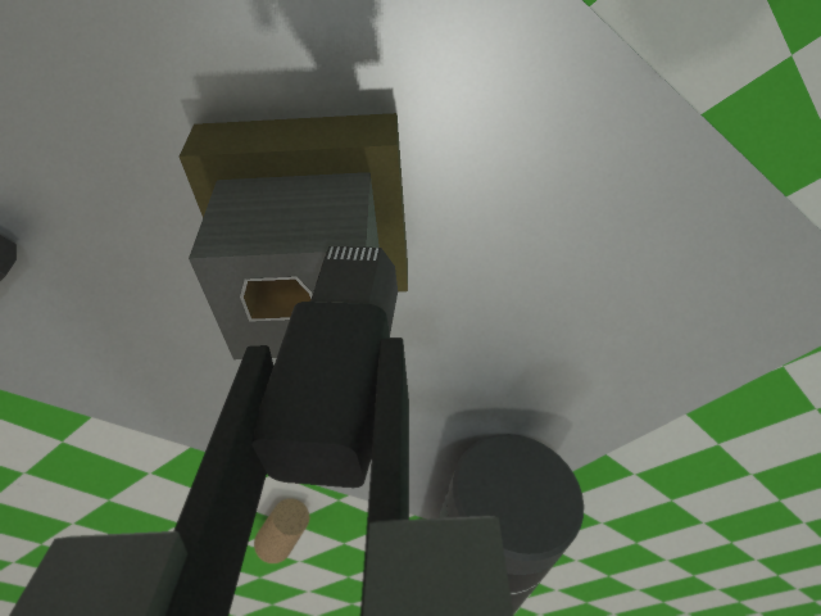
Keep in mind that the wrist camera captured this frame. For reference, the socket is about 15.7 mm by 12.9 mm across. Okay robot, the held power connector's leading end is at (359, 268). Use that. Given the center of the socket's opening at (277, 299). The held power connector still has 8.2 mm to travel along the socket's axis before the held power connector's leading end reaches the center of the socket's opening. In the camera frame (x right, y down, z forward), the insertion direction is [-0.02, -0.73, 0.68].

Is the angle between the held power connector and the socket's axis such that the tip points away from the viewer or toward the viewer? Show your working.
Tip at (359, 268)
30 mm back along its center line: (328, 389)
If it were straight, that would be at (351, 389)
The difference has a component of 4.1 px away from the viewer
At about 3.39 px/mm, that's 4.1 / 3.39 = 1.2 mm
Its tail end leans asin(1.2 / 30) = 2° that way, so its tip points toward the viewer
Answer: toward
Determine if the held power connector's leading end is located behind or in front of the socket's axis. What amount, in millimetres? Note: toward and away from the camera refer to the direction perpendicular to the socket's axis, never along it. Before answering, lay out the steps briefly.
Tip at (359, 268), socket at (277, 299)
Gap along the axis ≈ 8.2 mm
Pushed straight in, it lands at (361, 242)
Its miss has a component of 67.9 px toward the viewer
Scale that way ≈ 3.17 px/mm
Offset = 67.9 / 3.17 = 21.4 mm
Answer: 21.4 mm in front
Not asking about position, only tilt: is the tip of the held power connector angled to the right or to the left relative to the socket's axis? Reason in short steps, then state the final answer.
Tip at (359, 268)
30 mm back along its center line: (328, 389)
If it were straight, that would be at (351, 389)
The difference has a component of 22.1 px to the left
At about 5.85 px/mm, that's 22.1 / 5.85 = 3.8 mm
Its tail end leans asin(3.8 / 30) = 7° that way, so its tip points to the right
Answer: right
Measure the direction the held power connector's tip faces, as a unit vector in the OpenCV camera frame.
[0.12, -0.74, 0.67]
